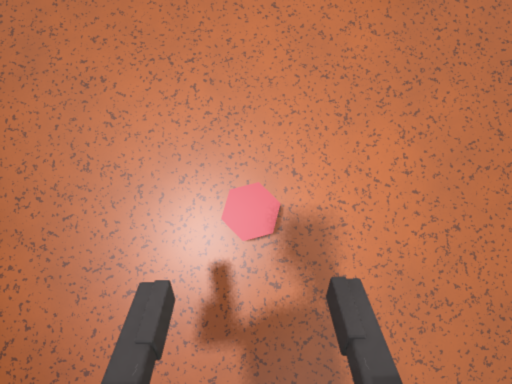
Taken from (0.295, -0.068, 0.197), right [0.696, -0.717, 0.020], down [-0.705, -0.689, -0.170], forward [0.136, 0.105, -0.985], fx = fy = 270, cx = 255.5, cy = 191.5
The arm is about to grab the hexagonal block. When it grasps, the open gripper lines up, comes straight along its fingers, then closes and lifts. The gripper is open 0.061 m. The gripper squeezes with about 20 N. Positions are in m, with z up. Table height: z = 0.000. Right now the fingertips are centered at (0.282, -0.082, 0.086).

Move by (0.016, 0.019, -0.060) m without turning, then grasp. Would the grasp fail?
Yes.
